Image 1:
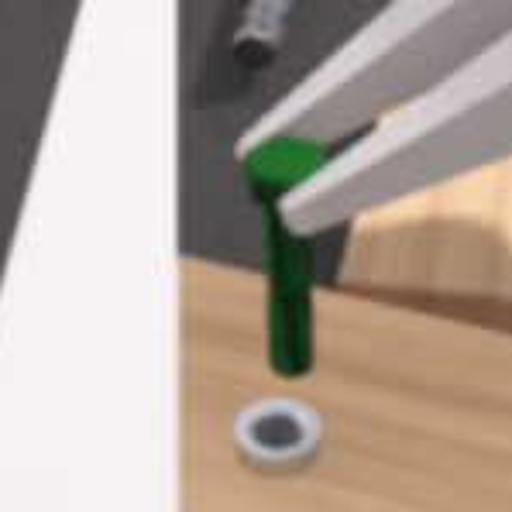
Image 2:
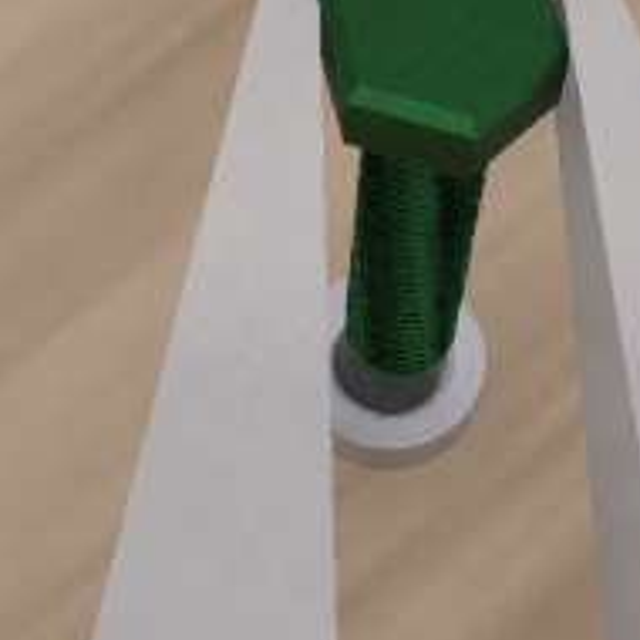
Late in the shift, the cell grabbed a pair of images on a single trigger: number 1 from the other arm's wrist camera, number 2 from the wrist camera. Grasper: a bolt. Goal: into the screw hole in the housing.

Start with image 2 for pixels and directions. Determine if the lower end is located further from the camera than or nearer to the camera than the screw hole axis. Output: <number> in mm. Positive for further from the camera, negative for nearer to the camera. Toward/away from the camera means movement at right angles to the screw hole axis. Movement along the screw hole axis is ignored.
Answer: -2.3
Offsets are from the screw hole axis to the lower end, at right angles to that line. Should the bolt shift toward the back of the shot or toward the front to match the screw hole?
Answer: Toward the back
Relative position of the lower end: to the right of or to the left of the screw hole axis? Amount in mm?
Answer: Right, 0.3 mm
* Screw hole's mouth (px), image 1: (277, 428)
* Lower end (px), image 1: (291, 364)
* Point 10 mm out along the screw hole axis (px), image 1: (275, 371)
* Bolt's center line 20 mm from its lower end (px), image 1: (288, 243)
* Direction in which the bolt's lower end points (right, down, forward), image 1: [0.03, 0.81, 0.59]
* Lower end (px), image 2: (399, 328)
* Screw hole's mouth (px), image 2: (389, 356)
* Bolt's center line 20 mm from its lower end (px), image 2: (423, 163)
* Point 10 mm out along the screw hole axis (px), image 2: (398, 289)
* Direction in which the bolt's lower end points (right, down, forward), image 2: [-0.04, 0.46, 0.89]
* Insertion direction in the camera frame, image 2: [-0.04, 0.46, 0.89]
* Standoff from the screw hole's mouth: 10.2 mm
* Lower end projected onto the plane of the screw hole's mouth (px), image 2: (390, 394)
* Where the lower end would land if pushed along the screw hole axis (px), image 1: (293, 422)
